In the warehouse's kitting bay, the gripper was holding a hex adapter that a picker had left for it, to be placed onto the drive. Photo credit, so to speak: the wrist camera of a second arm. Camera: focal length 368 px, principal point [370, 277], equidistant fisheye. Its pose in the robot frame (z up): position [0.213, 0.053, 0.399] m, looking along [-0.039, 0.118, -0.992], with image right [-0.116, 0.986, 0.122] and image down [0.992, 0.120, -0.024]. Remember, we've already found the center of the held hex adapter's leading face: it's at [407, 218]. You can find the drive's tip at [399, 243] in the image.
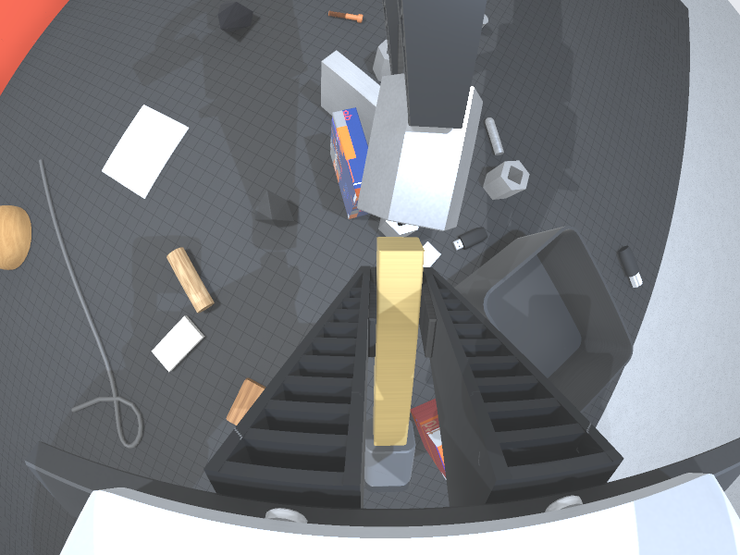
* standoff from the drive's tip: 8 mm
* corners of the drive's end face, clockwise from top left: [376, 236], [418, 237], [424, 251], [378, 250]
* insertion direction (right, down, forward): [-0.01, 0.91, 0.40]
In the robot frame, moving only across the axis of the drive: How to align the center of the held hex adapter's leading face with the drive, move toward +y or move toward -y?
-y
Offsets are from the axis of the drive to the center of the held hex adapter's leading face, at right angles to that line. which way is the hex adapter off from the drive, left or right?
right
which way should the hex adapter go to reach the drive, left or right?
left
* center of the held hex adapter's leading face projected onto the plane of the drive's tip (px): [406, 243]
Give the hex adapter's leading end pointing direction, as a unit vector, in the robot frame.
[0.94, -0.03, -0.34]
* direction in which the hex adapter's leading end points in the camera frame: [-0.19, 0.94, 0.30]
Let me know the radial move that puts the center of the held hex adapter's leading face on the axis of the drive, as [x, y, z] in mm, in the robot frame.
[0.2, -2.0, -0.4]
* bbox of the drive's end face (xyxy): [376, 236, 424, 251]
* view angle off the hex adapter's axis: 83°
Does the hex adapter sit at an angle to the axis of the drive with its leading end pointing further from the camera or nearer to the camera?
nearer
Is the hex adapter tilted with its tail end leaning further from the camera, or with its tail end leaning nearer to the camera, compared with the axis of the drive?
further
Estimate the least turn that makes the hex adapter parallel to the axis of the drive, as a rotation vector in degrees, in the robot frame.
[4, 5, 10]
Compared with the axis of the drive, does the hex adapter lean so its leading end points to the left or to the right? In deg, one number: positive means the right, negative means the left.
-9
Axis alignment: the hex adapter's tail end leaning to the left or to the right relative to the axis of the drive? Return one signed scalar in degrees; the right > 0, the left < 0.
9
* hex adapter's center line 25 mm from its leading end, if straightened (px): [411, 128]
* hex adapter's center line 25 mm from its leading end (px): [425, 131]
